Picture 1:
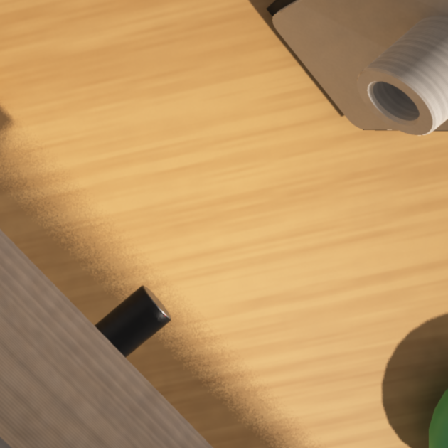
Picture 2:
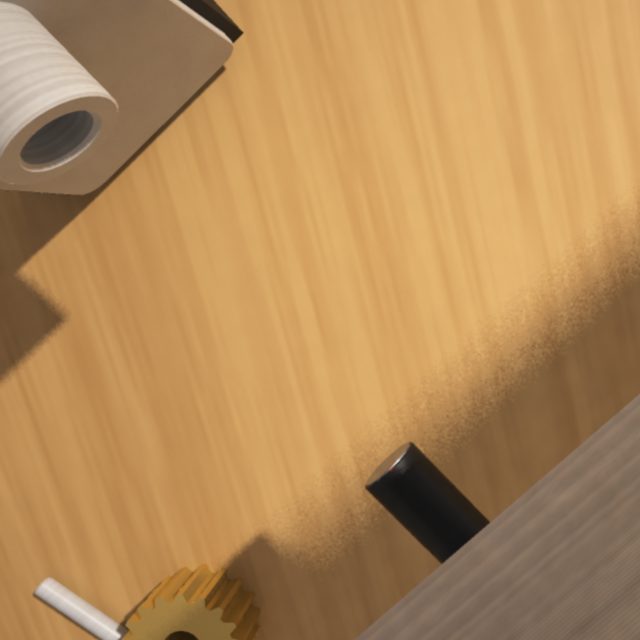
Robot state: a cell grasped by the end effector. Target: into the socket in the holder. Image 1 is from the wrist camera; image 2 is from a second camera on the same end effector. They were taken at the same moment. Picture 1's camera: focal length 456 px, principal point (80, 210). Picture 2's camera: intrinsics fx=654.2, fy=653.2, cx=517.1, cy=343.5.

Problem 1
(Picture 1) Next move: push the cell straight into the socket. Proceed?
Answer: Yes. It's lined up and straight, so guide it straight in.
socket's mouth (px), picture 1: (392, 103)
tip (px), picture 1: (157, 301)
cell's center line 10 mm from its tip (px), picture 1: (125, 328)
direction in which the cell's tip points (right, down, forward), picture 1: [0.74, -0.66, -0.12]
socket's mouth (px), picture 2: (62, 141)
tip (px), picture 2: (387, 463)
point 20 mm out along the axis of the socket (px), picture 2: (165, 244)
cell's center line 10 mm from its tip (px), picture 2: (429, 505)
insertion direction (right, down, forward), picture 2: [-0.67, -0.73, -0.17]
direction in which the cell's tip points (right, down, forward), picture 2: [-0.66, -0.73, -0.17]
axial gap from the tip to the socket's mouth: 68 mm
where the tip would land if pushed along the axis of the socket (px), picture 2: (63, 141)
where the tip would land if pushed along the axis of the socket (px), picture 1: (391, 103)
